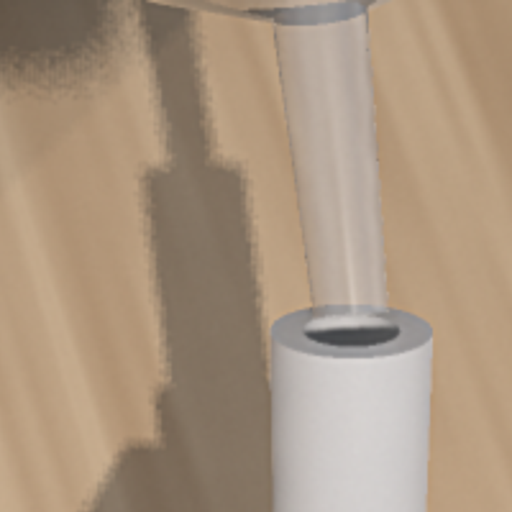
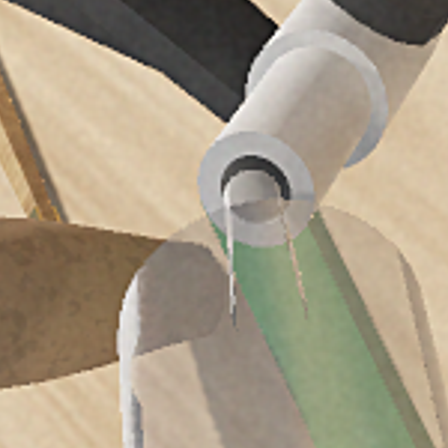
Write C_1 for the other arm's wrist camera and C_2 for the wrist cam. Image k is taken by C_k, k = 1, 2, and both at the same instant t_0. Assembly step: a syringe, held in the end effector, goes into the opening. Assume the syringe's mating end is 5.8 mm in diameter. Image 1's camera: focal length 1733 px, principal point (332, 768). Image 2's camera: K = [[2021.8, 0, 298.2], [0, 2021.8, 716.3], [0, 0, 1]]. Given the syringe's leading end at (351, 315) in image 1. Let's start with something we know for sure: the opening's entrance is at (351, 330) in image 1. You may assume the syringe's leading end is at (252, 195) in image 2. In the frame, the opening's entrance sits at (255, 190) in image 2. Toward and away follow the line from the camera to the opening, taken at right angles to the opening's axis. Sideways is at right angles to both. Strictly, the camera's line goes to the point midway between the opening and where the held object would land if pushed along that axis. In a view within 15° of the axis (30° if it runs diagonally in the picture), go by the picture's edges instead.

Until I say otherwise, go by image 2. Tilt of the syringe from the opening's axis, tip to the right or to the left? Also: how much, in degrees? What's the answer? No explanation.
left, 21 degrees
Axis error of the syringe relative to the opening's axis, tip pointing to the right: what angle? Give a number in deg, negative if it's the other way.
-21
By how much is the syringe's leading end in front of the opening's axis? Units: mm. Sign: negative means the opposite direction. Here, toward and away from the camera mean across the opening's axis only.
0.0
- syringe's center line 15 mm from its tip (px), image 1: (324, 61)
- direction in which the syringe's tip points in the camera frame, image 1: [0.11, 0.97, 0.21]
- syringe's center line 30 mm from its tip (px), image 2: (283, 409)
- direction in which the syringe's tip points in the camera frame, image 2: [-0.09, -0.70, 0.71]
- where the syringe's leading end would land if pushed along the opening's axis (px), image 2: (255, 190)
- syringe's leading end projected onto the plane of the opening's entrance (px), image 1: (351, 330)
